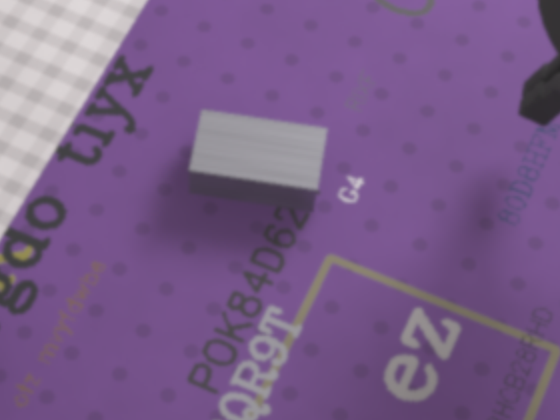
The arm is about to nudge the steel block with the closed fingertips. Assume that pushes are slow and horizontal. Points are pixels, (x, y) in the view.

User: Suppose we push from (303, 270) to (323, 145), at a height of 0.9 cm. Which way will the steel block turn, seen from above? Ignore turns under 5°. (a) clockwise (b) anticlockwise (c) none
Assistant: b
